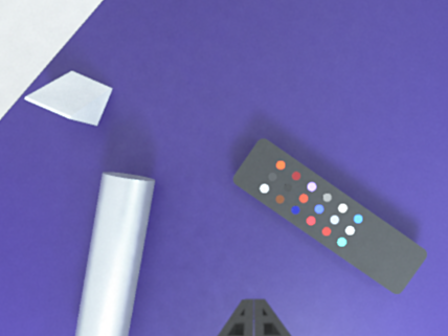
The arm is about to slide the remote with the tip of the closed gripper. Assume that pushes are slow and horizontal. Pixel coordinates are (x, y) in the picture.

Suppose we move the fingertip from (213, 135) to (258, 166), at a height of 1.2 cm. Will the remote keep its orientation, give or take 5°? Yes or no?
Yes
